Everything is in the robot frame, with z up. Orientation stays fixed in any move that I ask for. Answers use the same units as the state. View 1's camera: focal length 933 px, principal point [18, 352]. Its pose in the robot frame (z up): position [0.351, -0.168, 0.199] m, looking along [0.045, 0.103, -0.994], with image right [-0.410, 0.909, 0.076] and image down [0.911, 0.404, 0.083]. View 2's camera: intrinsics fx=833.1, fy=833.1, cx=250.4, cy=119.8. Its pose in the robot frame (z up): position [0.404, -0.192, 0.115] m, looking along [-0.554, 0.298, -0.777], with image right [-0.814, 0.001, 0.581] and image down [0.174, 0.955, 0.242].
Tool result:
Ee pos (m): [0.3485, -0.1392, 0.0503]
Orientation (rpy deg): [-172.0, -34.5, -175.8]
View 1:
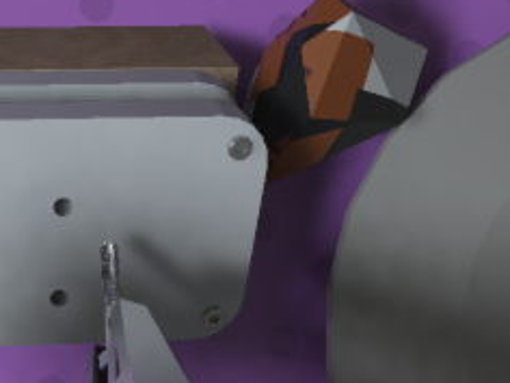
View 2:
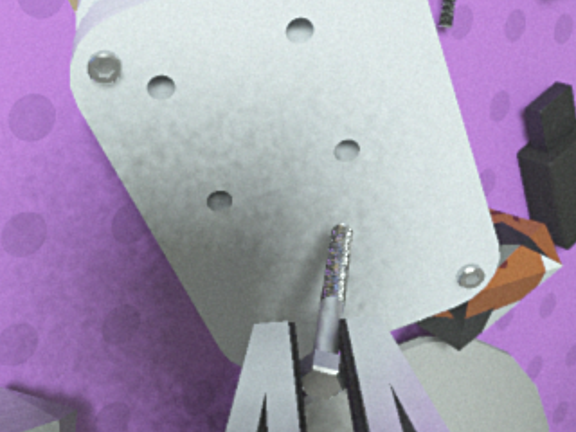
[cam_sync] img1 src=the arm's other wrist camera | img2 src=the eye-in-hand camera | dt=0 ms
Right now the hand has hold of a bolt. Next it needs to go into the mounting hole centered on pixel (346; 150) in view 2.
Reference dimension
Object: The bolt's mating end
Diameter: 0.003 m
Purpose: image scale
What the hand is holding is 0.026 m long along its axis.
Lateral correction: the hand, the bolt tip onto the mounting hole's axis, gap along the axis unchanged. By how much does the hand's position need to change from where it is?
[-0.0004, -0.0083, 0.0023]
